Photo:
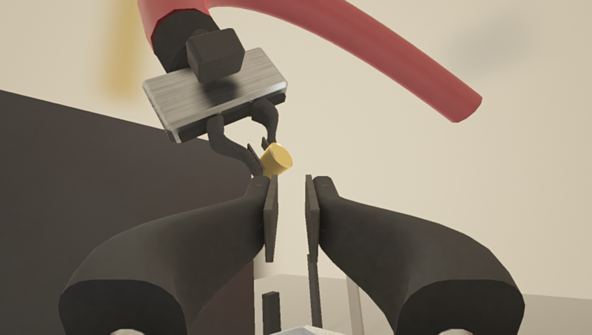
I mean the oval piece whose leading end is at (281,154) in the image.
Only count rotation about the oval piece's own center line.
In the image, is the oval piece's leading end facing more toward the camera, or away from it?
toward
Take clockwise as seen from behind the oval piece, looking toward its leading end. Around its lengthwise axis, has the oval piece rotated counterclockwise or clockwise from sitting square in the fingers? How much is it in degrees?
14° clockwise
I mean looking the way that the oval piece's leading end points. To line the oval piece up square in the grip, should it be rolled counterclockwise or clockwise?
counterclockwise
